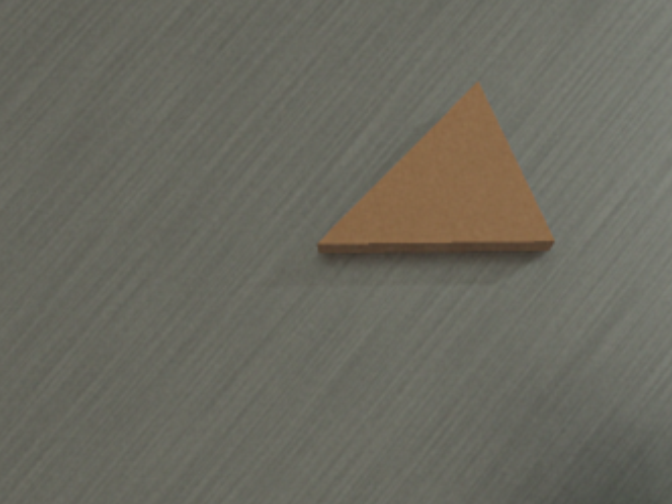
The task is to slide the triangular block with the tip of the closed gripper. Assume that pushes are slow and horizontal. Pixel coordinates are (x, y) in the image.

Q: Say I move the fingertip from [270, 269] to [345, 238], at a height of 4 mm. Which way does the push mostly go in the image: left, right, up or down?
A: right

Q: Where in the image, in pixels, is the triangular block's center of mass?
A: [449, 193]

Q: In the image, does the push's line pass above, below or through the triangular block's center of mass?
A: Through it

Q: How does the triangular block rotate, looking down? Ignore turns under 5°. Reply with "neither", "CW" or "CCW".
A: neither
